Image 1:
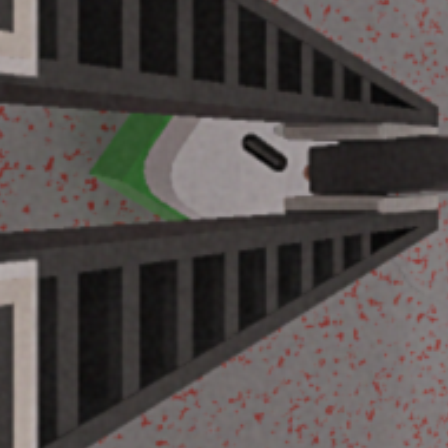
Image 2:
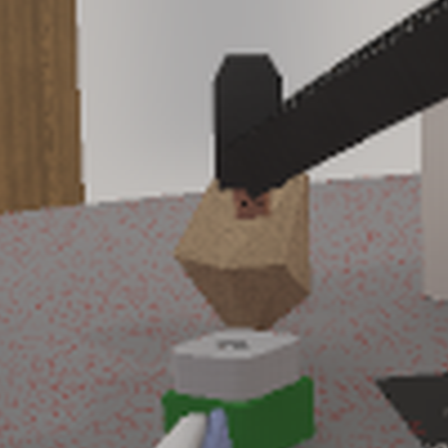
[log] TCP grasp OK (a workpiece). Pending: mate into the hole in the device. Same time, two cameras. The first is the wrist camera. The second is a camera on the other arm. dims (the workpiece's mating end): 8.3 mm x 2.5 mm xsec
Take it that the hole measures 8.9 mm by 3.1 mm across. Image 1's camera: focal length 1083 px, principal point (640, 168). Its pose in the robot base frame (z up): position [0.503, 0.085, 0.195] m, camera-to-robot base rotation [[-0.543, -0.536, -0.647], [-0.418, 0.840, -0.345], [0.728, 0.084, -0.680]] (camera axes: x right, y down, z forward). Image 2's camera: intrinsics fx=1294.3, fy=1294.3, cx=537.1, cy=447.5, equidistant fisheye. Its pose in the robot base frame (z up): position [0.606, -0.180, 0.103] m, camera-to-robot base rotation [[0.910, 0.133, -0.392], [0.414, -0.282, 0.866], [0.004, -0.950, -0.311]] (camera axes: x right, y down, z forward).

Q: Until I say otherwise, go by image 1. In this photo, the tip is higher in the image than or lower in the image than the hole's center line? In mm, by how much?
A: 1.4 mm lower

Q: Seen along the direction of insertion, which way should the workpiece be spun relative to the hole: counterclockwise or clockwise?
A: It should be spun clockwise.

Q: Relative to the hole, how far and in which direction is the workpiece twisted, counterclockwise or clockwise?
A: It's twisted 33° counterclockwise.

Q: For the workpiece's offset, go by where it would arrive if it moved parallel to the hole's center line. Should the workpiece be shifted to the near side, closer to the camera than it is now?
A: No

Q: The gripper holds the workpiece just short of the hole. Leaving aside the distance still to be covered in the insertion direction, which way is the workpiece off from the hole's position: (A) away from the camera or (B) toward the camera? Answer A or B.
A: B

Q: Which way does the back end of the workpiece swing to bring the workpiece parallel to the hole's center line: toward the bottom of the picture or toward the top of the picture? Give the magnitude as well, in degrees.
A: 7 degrees down

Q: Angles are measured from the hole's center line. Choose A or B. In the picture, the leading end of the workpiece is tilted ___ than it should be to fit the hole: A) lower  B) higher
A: A
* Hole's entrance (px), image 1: (265, 152)
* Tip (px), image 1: (329, 172)
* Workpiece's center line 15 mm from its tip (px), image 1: (393, 168)
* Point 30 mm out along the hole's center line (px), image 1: (370, 168)
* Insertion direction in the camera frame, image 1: [-0.73, -0.08, 0.68]
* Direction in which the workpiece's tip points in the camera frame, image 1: [-0.73, 0.04, 0.68]
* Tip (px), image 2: (253, 217)
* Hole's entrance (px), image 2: (233, 344)
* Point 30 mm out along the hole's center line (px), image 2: (227, 214)
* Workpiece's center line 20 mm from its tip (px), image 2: (249, 130)
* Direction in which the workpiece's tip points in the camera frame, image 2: [-0.02, 0.90, 0.43]
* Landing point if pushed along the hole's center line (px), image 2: (258, 342)
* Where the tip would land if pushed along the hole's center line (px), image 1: (229, 156)

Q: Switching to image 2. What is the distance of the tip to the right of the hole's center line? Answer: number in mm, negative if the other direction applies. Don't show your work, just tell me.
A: 5.8

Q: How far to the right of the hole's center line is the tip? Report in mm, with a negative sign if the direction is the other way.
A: 5.8
